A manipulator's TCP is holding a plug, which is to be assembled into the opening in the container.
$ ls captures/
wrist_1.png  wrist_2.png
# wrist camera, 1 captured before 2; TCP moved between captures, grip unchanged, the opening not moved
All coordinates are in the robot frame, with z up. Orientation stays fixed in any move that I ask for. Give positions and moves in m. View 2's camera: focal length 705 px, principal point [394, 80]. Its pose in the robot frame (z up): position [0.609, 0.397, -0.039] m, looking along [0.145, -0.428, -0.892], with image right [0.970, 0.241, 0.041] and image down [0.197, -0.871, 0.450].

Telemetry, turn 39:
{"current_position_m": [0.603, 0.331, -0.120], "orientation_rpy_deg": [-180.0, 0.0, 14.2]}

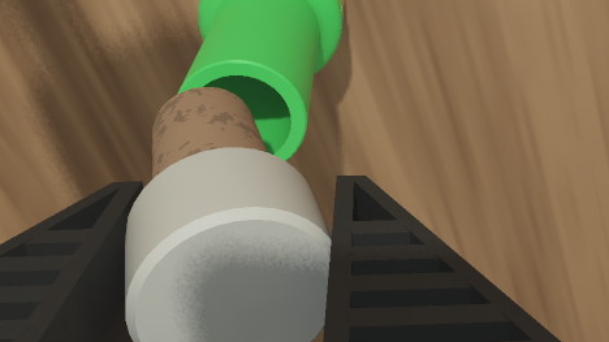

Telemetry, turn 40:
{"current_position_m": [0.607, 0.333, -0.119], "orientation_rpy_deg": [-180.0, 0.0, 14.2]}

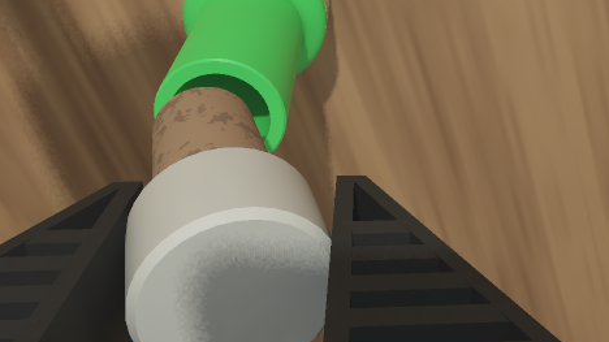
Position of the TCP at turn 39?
[0.603, 0.331, -0.120]
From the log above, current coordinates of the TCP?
[0.607, 0.333, -0.119]
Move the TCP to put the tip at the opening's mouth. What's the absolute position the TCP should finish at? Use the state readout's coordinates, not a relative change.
[0.608, 0.328, -0.132]
